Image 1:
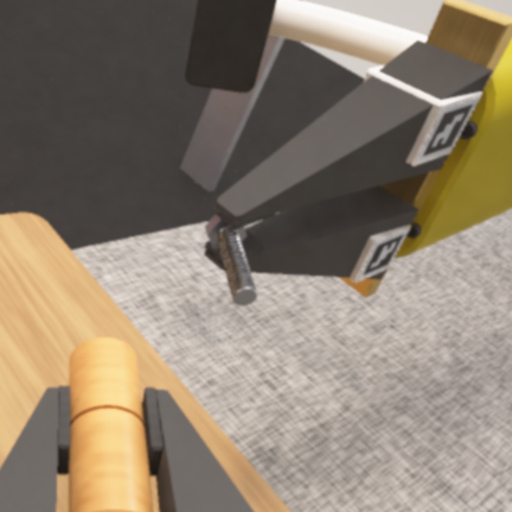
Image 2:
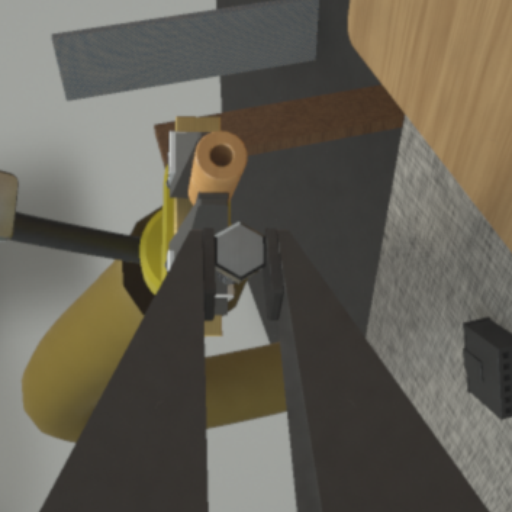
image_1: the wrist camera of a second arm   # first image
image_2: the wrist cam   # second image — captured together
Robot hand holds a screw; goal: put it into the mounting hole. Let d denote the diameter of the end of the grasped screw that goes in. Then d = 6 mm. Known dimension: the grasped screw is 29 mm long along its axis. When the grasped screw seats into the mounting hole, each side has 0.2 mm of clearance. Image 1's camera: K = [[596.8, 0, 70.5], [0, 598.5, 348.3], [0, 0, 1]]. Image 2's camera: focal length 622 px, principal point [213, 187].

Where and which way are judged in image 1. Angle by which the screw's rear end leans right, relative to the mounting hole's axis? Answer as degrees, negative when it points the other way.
+0.8
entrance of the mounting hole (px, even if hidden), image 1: [102, 360]
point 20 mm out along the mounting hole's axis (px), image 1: [99, 299]
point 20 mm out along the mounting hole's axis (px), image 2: [229, 128]
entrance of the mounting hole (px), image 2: [221, 155]
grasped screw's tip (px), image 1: [245, 297]
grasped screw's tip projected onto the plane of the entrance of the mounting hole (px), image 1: [266, 362]
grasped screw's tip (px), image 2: [229, 271]

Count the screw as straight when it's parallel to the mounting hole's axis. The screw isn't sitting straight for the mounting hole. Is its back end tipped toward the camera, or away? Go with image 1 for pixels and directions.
Toward

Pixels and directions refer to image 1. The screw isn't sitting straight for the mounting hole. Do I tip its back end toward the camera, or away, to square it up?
Away
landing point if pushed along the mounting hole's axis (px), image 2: [220, 283]
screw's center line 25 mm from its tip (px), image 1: [226, 234]
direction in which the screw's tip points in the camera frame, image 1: [0.00, 0.73, -0.68]
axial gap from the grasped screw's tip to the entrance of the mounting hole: 21.4 mm

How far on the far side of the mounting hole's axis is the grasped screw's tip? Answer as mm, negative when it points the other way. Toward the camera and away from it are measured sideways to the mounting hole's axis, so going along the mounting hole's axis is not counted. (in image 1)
+9.4
